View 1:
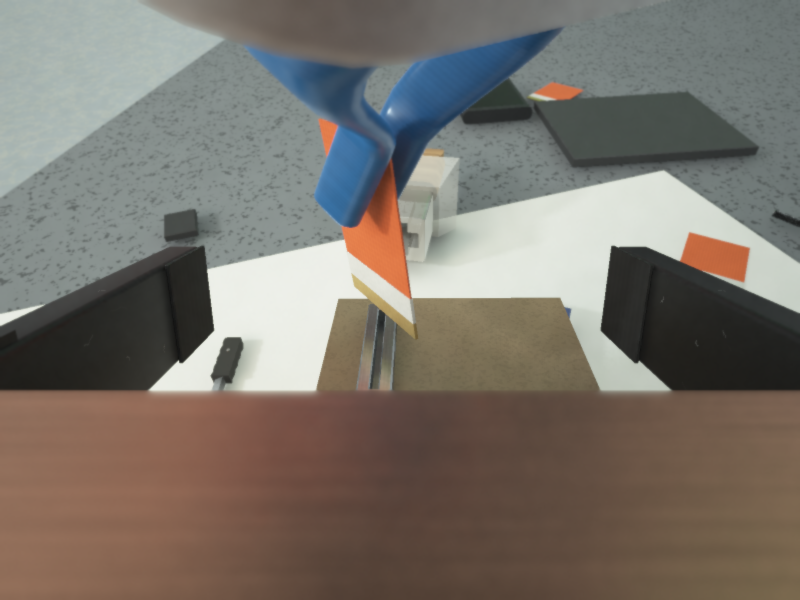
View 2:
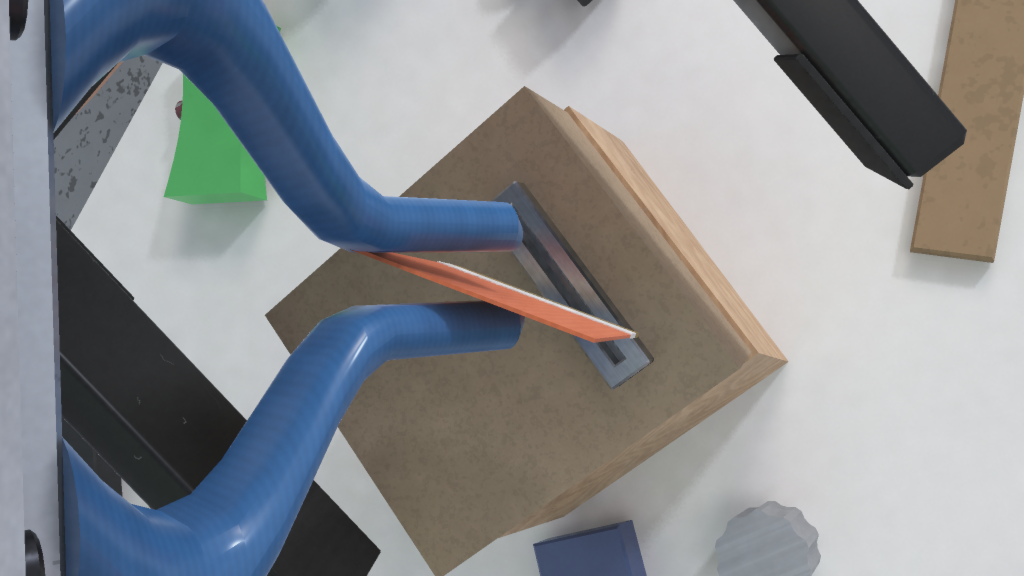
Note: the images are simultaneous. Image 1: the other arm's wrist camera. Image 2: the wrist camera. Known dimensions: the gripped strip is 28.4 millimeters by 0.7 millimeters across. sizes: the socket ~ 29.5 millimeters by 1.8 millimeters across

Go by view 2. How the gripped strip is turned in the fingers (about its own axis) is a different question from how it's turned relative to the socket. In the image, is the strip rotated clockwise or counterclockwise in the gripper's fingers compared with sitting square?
clockwise
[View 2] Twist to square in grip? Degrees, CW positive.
-21°
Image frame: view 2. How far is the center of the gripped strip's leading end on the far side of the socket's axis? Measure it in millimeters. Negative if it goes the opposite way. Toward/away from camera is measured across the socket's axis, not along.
0.3
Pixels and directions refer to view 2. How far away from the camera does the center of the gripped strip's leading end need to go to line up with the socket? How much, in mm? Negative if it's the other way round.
-0.3
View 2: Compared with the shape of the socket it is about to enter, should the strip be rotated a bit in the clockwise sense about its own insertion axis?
Yes
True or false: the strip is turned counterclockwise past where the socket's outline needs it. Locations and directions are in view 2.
True
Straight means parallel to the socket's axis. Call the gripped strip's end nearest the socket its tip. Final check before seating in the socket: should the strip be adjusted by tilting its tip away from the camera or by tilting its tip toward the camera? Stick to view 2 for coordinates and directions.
It should be adjusted by tilting its tip 5° toward the camera.
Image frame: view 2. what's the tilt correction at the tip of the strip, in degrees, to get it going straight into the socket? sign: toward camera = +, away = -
+5°
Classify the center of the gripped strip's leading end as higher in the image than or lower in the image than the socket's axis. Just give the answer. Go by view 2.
lower
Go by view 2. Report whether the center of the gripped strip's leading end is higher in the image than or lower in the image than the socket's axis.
lower
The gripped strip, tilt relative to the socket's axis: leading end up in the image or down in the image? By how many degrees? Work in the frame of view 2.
3 degrees down
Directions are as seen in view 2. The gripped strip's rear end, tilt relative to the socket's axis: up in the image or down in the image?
up
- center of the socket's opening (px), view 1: (378, 344)
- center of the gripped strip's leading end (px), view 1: (383, 310)
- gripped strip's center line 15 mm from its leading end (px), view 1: (372, 251)
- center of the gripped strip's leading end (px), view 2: (545, 300)
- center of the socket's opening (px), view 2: (562, 283)
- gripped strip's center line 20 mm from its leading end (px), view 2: (512, 296)
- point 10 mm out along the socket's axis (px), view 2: (543, 285)
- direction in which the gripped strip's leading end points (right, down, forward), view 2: [0.24, 0.04, 0.97]
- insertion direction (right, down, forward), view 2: [0.33, -0.03, 0.95]
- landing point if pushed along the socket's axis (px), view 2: (561, 298)
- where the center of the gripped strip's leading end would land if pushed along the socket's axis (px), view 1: (384, 339)
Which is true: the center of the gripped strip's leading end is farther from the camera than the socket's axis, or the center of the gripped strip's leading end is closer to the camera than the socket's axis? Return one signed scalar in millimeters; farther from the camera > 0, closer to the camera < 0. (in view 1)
1.6
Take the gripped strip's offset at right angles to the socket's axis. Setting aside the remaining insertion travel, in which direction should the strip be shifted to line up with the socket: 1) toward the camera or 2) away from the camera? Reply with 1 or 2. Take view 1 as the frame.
1
